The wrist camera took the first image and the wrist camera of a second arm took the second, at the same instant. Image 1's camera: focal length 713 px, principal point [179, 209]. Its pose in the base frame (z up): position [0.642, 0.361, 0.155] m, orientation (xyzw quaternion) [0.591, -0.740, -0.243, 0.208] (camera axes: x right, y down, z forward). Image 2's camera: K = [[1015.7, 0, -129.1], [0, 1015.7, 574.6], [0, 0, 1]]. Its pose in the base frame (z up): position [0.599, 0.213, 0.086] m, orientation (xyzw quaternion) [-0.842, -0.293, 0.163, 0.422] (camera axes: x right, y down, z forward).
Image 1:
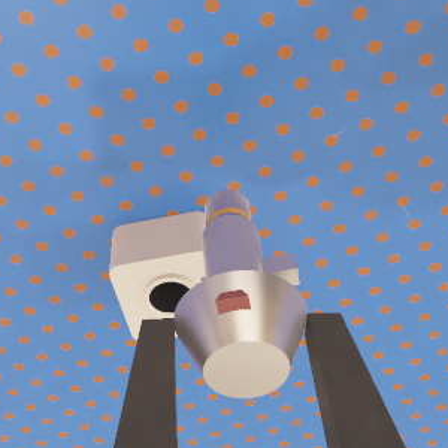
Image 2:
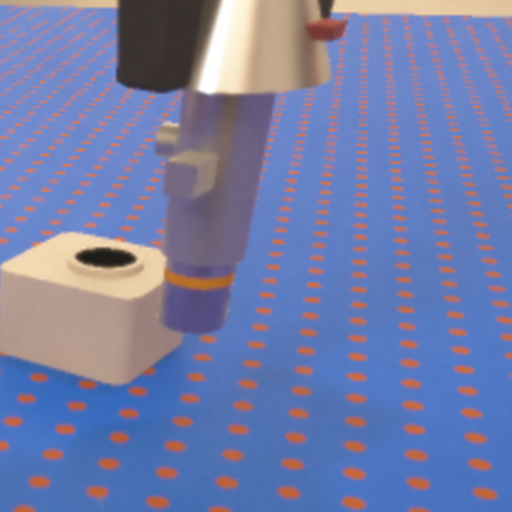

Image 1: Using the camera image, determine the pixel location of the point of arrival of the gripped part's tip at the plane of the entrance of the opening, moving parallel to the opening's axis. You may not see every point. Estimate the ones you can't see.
[226, 206]

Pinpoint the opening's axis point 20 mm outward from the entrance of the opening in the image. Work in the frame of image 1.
[171, 355]

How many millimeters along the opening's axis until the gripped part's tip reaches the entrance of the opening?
0.2 mm

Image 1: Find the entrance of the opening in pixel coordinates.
[171, 297]

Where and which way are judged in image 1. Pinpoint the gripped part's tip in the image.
[226, 206]

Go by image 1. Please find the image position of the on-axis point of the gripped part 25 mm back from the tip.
[235, 277]

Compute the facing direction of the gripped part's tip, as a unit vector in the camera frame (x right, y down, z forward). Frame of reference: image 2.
[0.03, 0.81, 0.59]

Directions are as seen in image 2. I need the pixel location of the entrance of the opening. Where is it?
[105, 257]

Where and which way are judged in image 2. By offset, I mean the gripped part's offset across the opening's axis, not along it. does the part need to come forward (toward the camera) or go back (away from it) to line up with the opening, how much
back, 29.0 mm

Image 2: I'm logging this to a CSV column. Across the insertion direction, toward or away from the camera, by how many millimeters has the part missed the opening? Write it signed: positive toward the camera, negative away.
29.0

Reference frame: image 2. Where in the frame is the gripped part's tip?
[191, 321]

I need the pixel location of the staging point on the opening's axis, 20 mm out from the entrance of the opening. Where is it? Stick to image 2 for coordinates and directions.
[117, 147]

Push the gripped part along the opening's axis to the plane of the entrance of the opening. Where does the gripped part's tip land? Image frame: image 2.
[190, 322]
